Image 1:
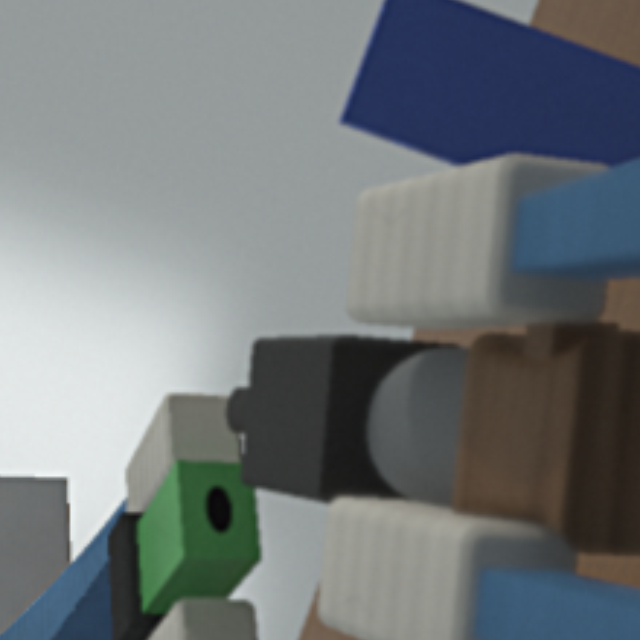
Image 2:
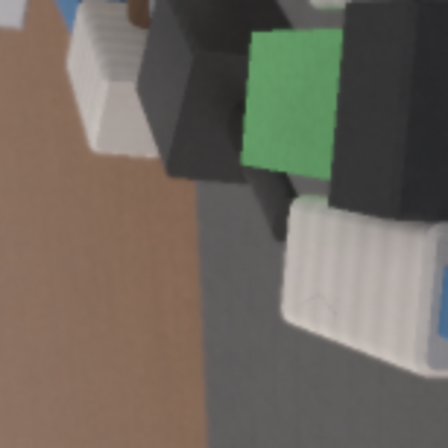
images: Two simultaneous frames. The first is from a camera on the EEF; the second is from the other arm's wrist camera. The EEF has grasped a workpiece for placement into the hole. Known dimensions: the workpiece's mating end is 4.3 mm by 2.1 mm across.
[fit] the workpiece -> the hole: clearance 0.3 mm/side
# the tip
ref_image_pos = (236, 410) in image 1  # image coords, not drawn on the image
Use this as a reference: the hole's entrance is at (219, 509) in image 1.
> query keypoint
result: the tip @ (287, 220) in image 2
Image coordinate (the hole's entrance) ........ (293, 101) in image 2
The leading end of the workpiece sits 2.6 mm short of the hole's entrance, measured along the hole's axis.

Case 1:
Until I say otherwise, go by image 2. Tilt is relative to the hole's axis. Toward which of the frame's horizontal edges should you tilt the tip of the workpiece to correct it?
Toward the top edge

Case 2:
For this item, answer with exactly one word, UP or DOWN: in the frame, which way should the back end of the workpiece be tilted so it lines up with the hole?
DOWN

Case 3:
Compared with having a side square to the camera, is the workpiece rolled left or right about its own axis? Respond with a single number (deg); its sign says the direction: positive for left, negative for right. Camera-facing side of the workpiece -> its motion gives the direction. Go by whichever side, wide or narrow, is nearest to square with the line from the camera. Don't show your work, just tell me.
-35.3

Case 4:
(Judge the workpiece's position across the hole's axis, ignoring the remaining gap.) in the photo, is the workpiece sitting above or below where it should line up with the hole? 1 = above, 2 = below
2

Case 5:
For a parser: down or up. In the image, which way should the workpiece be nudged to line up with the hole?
up

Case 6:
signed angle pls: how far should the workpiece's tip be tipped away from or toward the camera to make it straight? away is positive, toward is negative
+3.7°

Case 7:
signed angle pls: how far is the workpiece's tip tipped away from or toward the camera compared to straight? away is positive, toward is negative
-3.7°

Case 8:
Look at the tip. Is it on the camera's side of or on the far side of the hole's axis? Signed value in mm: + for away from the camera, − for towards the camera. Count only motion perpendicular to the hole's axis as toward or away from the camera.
2

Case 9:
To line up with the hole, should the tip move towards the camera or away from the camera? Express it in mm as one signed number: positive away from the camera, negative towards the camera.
-2

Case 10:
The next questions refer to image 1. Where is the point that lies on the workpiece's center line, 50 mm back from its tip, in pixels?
(562, 438)

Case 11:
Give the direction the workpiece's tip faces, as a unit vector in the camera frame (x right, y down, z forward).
[-0.25, -0.11, 0.96]

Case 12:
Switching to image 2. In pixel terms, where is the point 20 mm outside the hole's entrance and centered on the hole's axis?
(188, 94)

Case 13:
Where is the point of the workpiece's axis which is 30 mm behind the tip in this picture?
(202, 40)

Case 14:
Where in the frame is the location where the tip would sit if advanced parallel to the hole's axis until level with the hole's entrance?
(303, 223)

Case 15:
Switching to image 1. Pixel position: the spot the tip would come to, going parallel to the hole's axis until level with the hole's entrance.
(228, 422)

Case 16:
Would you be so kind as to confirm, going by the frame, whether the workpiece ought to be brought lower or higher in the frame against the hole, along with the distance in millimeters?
Lower, 9 mm

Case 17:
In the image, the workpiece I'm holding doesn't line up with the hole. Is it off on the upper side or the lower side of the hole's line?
upper
